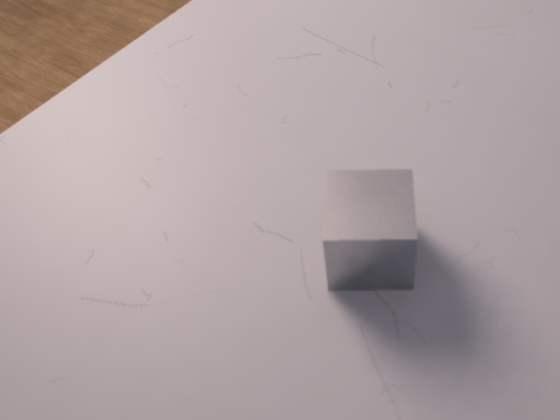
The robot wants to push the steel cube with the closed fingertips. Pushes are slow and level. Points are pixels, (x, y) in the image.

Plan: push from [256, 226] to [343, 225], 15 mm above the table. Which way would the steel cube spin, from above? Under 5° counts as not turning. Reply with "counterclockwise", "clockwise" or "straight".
straight
